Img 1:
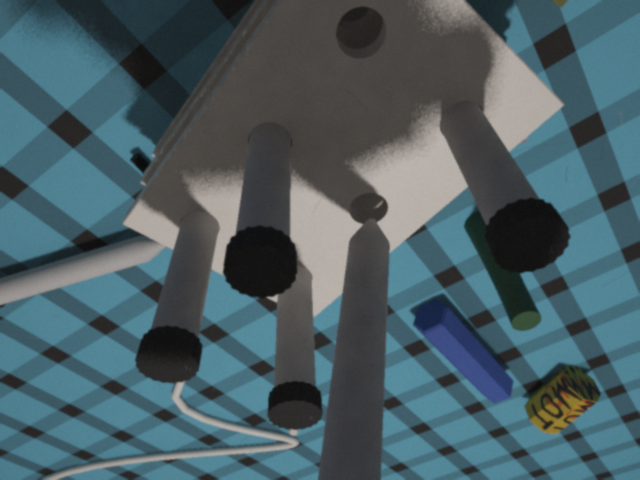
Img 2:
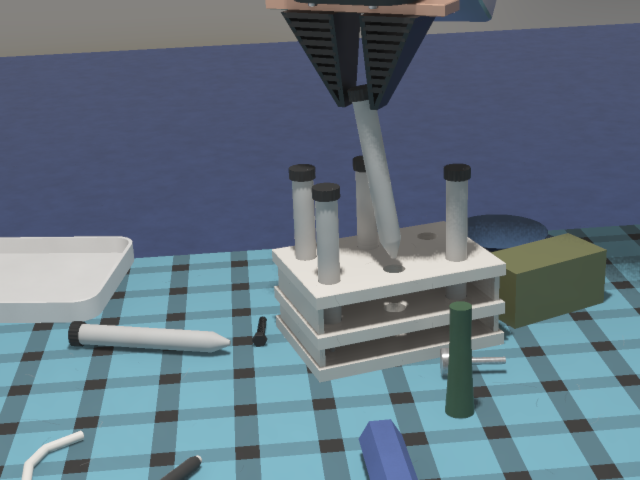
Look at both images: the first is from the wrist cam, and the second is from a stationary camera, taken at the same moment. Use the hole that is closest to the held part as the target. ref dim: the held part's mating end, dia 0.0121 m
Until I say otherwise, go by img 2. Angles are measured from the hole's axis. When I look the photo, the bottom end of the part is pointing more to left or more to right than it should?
right

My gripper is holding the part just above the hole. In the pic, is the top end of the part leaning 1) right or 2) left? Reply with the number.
2

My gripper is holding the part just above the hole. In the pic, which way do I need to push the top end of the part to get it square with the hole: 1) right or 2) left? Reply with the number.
1

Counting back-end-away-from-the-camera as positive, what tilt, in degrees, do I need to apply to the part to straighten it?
-3 degrees
